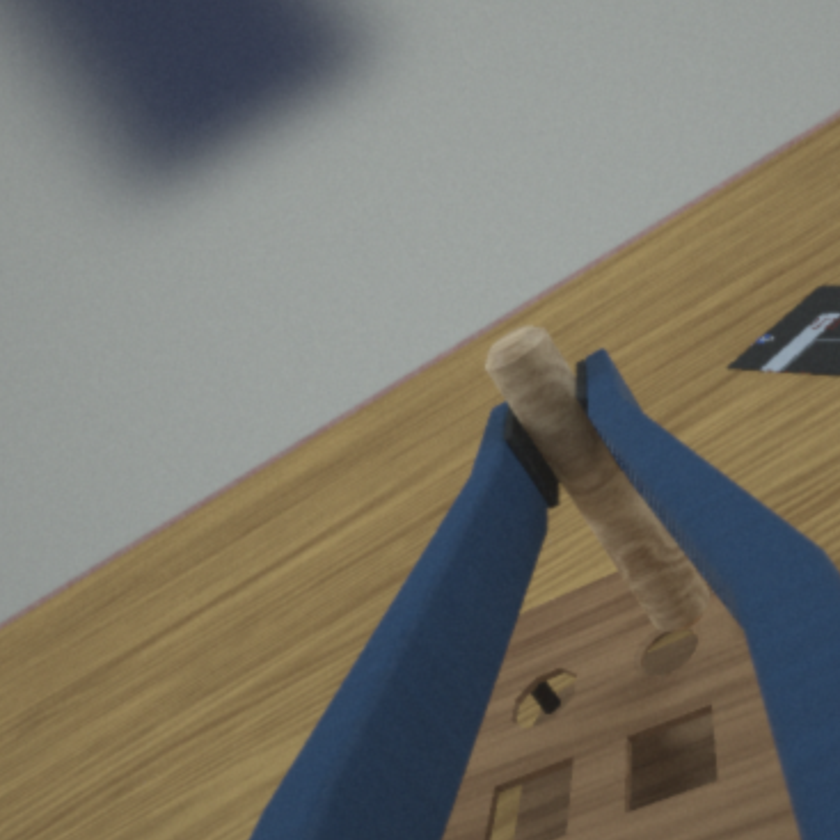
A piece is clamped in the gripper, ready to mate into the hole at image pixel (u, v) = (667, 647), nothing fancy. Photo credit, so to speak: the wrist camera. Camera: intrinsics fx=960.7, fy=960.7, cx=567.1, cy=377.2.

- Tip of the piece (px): (685, 614)
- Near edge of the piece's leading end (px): (692, 625)
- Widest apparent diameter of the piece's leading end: 43 px
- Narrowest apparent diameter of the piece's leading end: 24 px
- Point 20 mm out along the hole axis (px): (617, 572)
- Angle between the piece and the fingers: 90.0°
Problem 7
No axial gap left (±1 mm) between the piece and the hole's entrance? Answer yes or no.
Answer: No
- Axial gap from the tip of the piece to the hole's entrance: 9.0 mm
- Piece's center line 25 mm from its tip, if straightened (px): (620, 512)
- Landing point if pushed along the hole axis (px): (707, 649)
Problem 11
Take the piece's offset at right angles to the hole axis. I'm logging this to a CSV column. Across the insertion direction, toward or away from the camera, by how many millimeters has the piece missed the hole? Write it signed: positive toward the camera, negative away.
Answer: 7.8
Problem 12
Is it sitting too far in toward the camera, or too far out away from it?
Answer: Too far in toward the camera
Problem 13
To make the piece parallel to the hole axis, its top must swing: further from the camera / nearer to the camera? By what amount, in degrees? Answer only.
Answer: 0.4° nearer
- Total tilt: 0.4°
